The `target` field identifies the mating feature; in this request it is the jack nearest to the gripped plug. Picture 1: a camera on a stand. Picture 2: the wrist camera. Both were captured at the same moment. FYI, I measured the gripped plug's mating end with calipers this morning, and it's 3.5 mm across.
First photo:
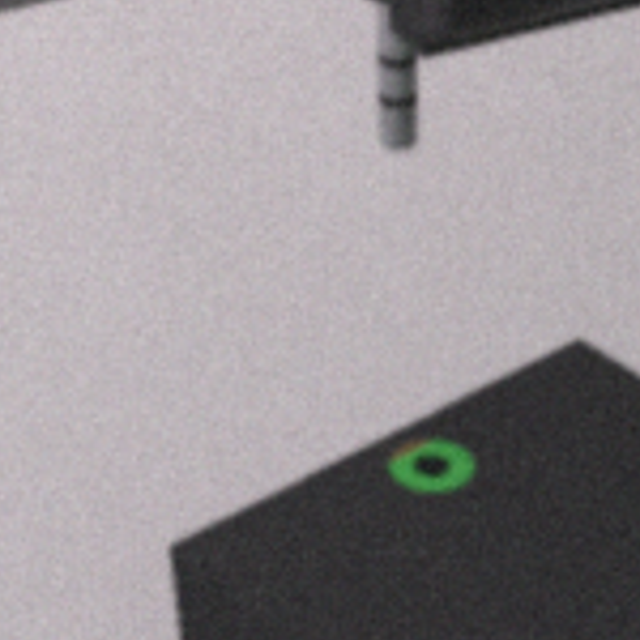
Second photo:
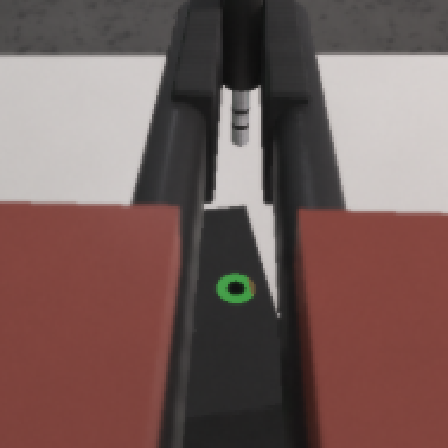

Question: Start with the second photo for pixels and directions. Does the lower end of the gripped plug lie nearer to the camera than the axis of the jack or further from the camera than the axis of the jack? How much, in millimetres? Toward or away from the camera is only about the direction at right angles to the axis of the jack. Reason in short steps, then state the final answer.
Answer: The second photo: lower end at [239, 143], jack at [235, 288]
The first photo: lower end at [398, 145], jack at [431, 465]
Let g be the gap along the axis, d the offset away from the second photo's camera, and s the offset to the right in the second photo
s ≈ 0.2 mm
In the second photo it looks 27.6 mm out along the axis: 0.7 g + 0.71 d = 27.6
In the first photo it looks 27.7 mm out along the axis: 0.81 g - 0.31 d + 0.5 s = 27.7
Solving: g = 35.5 mm, d = 3.8 mm
Answer: further, 3.8 mm

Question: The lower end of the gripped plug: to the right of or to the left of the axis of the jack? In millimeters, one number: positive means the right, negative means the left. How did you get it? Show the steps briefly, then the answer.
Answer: Lower end at [239, 143], jack at [235, 288]
Gap along the axis ≈ 35.6 mm
Pushed straight in, it lands at [236, 276]
Its miss has a component of 0.9 px to the right
Scale that way ≈ 4.51 px/mm
Offset = 0.9 / 4.51 = 0.2 mm
Answer: 0.2
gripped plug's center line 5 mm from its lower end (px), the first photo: [398, 90]
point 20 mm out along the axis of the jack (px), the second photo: [237, 216]
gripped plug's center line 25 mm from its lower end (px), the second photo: [242, 30]
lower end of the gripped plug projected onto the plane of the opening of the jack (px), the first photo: [400, 475]
